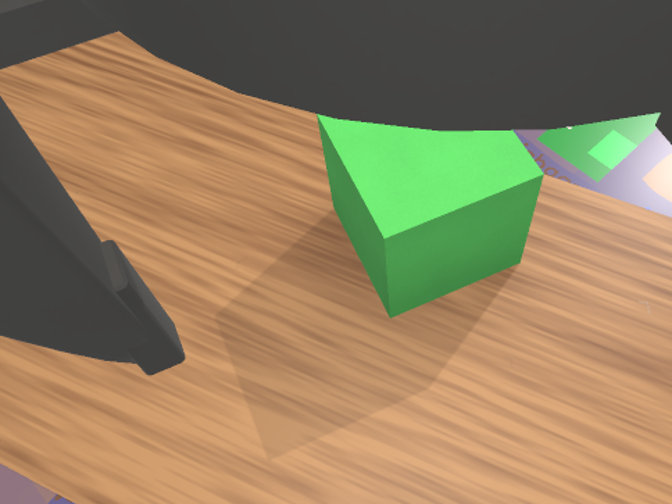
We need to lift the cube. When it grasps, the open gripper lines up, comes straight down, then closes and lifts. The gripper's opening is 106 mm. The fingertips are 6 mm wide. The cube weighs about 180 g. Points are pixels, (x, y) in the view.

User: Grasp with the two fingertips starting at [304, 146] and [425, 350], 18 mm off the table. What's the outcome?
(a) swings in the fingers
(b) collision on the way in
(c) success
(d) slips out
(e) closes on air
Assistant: c
